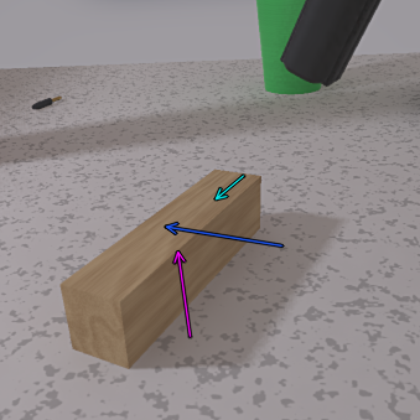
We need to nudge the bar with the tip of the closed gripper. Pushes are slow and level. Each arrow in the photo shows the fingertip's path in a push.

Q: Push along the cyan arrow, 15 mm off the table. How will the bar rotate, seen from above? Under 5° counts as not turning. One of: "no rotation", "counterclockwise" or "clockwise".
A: no rotation
